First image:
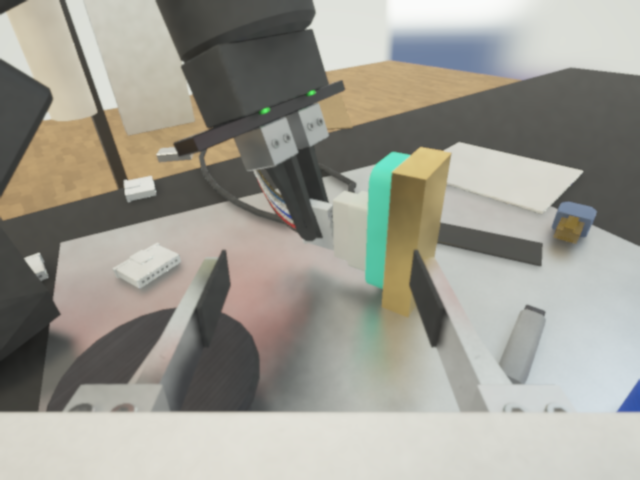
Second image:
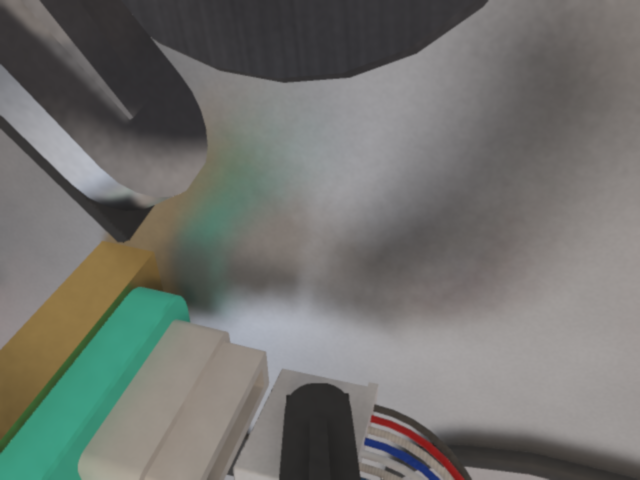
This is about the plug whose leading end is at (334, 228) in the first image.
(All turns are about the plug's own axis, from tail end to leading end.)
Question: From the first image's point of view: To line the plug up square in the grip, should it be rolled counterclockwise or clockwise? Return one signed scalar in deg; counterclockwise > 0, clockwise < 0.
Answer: -9
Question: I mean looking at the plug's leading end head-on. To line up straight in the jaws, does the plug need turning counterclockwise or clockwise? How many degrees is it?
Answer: 9° clockwise
